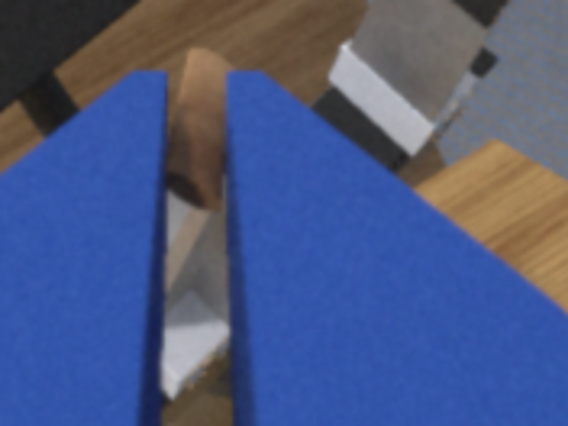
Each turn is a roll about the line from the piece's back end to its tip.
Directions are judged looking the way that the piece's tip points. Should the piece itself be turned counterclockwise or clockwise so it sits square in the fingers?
Counterclockwise
